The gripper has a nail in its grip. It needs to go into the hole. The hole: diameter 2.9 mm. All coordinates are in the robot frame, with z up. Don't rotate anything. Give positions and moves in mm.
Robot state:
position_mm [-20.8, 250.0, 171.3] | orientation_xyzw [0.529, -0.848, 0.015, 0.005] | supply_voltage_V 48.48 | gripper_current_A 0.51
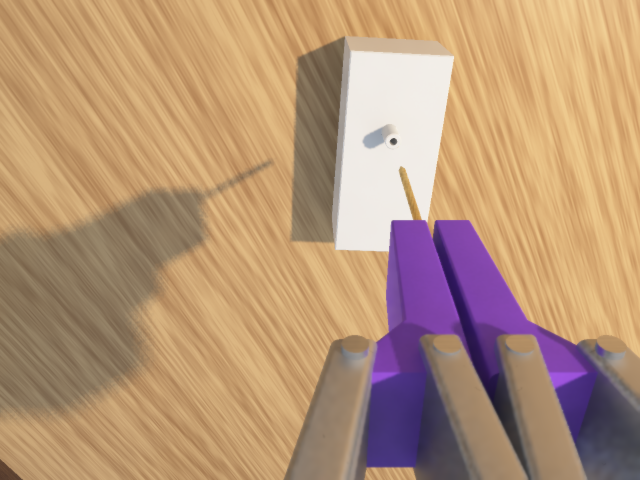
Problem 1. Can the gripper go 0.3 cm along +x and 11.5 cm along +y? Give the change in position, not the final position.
[3.0, 115.0, 0.0]
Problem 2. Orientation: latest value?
[0.529, -0.848, 0.015, 0.005]
